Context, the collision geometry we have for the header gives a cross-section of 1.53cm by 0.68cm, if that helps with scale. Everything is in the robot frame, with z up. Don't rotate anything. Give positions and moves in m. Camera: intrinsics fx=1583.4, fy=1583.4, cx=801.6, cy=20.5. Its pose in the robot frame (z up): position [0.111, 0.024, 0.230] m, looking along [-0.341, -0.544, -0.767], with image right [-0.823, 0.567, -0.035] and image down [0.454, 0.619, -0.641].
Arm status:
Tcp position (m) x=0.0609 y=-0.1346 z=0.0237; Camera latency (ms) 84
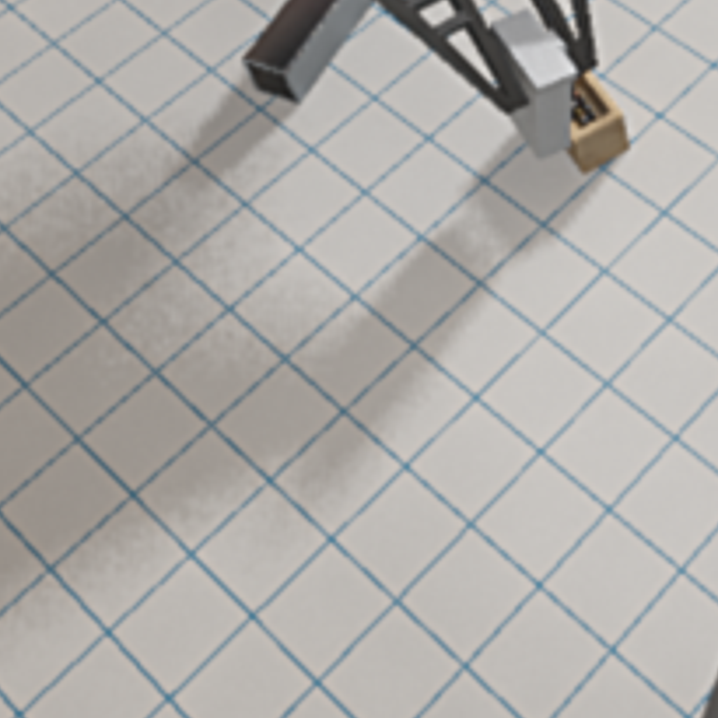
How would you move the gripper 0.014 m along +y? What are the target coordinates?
x=0.0609 y=-0.1206 z=0.0237

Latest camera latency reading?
84 ms
